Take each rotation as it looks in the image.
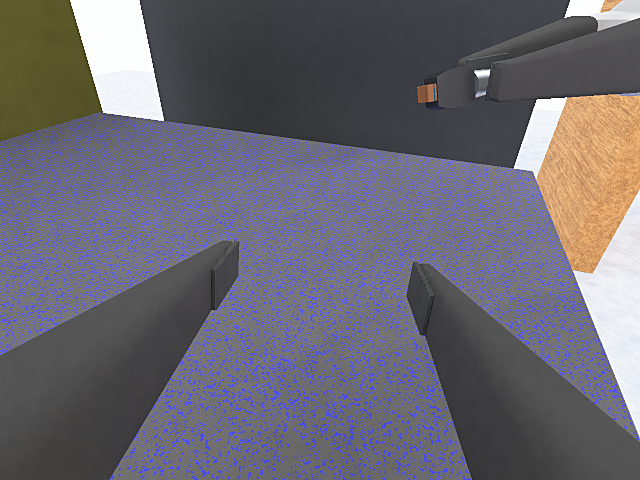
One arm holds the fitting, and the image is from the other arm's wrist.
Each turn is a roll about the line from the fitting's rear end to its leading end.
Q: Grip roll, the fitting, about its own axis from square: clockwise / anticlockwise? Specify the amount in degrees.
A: 15 deg anticlockwise
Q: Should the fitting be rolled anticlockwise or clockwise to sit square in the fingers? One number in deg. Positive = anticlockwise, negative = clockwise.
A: -15
